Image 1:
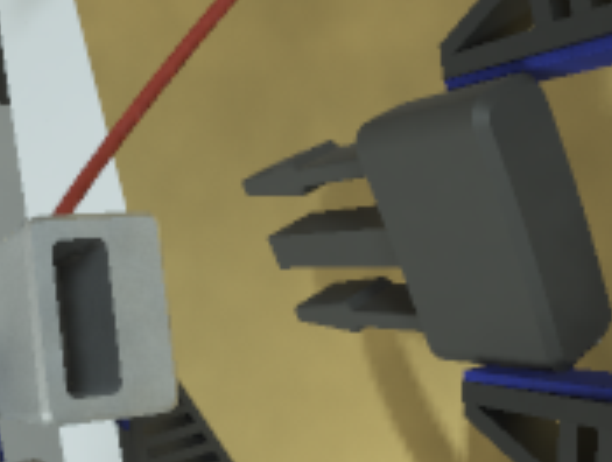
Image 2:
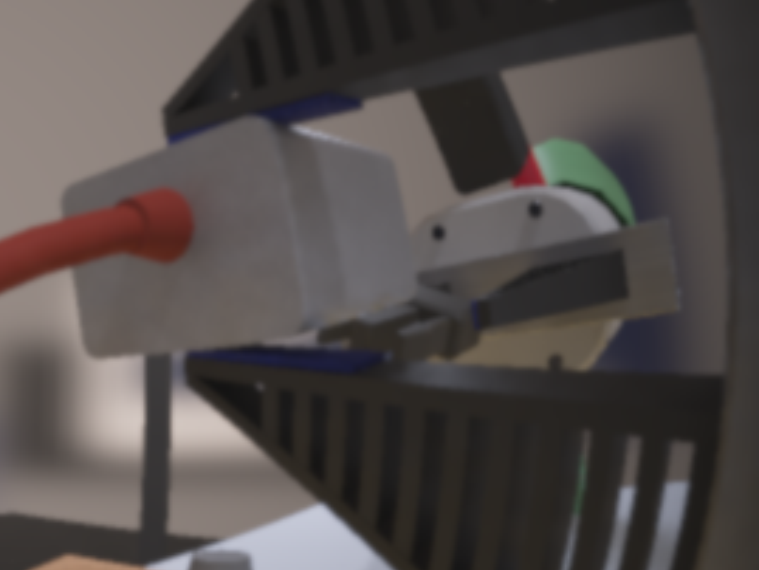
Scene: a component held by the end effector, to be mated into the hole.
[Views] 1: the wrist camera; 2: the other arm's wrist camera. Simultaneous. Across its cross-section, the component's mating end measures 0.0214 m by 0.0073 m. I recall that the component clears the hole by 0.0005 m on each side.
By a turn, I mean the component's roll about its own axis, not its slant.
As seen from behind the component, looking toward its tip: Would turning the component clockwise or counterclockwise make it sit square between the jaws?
clockwise

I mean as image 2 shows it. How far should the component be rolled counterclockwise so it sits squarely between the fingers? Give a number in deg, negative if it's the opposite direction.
22
